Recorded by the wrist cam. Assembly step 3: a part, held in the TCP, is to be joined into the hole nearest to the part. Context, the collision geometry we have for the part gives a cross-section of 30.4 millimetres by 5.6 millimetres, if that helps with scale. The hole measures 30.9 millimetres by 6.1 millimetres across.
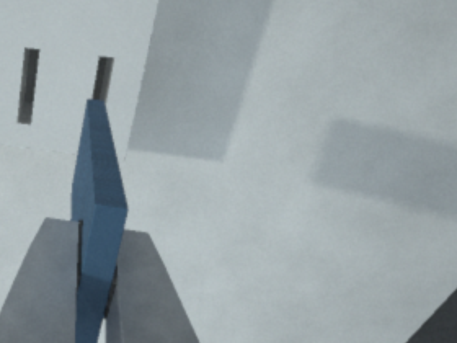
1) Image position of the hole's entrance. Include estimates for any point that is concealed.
[99, 96]

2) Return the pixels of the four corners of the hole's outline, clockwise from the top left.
[99, 55], [114, 57], [100, 133], [86, 131]

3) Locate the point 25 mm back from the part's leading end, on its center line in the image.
[88, 170]

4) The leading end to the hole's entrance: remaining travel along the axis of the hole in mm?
Can't tell exactly from nearly end-on: roughly 42 to 65 mm. A look from the side would help.

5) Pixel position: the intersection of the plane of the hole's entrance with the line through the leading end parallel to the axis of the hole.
[85, 107]

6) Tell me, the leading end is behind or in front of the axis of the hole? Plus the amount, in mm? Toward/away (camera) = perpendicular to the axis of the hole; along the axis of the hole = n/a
3.7 mm behind

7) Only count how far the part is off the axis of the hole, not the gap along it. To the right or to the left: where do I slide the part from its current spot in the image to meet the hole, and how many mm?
To the right, 6.4 mm

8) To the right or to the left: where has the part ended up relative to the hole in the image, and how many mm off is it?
To the left, 6.4 mm

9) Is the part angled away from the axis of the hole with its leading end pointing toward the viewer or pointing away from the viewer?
Away

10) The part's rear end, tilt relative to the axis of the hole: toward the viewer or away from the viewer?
Toward
